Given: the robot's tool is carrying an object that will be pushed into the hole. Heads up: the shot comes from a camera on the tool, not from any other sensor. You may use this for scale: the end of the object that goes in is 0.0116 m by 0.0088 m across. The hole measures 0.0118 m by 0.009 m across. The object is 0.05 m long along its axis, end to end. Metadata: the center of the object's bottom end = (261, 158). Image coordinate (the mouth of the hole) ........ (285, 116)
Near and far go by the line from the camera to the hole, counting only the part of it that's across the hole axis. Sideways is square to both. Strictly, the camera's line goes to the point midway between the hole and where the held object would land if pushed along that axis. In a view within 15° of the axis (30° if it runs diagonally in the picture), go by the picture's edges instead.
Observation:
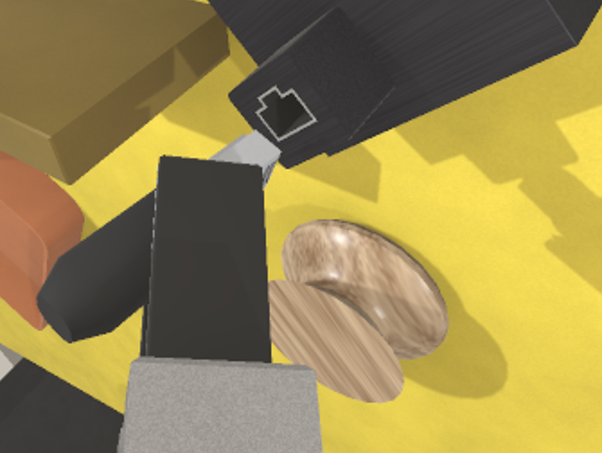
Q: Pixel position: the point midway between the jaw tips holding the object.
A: (201, 197)
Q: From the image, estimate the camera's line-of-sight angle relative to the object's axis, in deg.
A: 53°
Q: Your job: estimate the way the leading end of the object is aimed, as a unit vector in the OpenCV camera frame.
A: [0.66, -0.53, 0.53]
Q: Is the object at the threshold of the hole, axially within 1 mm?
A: No
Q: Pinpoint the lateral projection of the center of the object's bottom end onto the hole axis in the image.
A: (256, 144)
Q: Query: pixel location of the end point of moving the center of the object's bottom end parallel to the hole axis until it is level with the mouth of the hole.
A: (290, 129)
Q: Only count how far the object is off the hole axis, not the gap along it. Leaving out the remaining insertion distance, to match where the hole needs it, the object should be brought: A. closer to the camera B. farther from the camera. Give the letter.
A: A
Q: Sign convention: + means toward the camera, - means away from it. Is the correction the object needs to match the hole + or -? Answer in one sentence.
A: The correction is +.
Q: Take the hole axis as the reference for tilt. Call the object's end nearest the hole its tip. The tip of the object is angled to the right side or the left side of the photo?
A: It is angled to the right side.
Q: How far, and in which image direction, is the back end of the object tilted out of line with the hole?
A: 6° to the left
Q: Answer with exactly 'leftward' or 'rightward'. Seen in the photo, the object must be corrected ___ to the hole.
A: leftward
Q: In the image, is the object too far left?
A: No
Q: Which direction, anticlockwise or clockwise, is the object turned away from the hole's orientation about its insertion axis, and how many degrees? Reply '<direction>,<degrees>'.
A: anticlockwise,26
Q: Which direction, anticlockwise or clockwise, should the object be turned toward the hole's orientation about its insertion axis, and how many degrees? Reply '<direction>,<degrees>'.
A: clockwise,26
